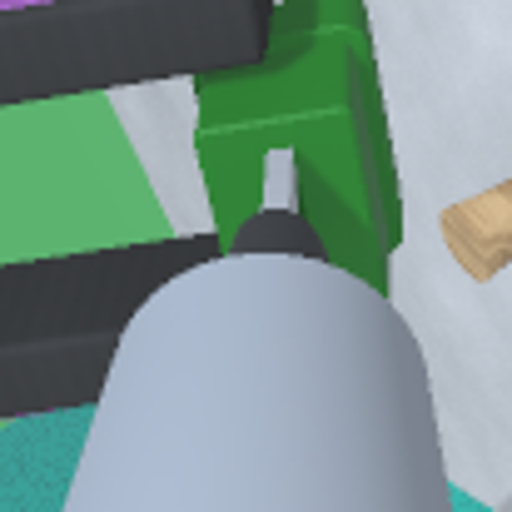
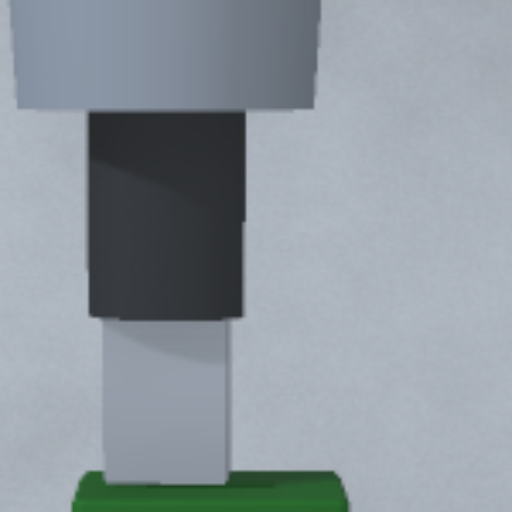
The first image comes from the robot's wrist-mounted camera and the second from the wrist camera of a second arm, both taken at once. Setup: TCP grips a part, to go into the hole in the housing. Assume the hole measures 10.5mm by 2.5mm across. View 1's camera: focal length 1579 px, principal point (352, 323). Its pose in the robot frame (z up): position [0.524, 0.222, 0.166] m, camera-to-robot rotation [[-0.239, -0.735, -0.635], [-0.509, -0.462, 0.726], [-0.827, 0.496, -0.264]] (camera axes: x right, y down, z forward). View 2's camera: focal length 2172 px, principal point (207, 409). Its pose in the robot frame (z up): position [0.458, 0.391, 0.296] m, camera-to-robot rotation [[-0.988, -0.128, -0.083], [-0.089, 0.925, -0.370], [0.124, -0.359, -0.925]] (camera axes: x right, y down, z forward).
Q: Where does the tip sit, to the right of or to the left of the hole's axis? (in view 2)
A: Left
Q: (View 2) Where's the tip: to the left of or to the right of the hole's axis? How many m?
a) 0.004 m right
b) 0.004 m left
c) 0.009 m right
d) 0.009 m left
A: b
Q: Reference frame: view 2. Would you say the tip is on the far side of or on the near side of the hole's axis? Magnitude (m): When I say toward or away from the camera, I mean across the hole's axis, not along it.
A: 0.000 m
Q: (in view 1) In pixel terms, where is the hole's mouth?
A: (295, 231)
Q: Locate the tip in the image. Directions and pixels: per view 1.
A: (285, 197)
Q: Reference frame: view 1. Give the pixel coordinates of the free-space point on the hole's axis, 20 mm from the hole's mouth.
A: (288, 355)
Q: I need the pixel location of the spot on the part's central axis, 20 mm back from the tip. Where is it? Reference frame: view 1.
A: (276, 320)
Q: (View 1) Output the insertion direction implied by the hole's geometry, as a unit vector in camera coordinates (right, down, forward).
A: [0.00, -0.54, 0.84]
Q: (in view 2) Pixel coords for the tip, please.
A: (166, 481)
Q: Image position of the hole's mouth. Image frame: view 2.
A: (210, 485)
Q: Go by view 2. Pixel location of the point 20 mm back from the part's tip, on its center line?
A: (166, 237)
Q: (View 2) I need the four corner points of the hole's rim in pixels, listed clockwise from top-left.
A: (147, 482), (274, 482), (275, 487), (146, 487)
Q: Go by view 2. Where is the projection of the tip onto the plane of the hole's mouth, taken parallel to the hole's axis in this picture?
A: (166, 485)
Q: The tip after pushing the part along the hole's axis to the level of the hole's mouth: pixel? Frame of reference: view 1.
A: (285, 196)
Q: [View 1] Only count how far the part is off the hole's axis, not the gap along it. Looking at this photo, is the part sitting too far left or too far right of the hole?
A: It's sitting too far left.
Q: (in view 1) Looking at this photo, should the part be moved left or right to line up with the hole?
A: It should be moved right.
